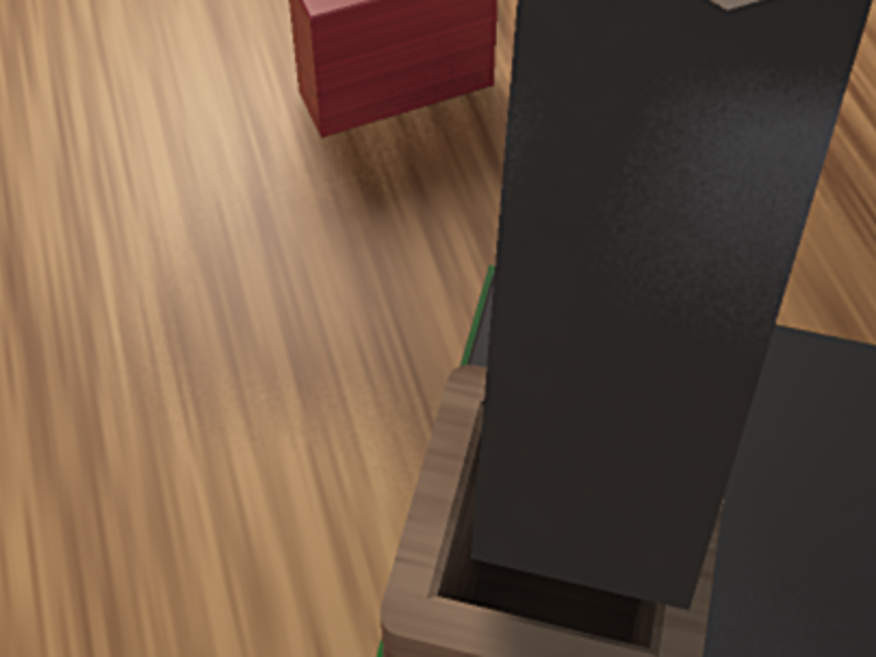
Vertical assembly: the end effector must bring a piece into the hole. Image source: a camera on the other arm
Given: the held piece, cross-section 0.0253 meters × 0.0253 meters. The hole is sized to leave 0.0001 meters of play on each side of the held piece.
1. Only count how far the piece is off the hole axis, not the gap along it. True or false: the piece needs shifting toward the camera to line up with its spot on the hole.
True
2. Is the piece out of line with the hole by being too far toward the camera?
No
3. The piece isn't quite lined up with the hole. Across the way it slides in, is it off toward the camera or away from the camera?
away
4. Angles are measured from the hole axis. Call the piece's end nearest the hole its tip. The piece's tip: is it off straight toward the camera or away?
Toward, by 6.2°.
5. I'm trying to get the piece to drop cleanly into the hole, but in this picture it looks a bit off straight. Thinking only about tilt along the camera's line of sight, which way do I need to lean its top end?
Toward the camera
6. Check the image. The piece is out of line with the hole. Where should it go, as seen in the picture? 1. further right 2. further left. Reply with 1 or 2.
2
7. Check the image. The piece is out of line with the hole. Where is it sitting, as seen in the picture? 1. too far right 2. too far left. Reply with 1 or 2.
1
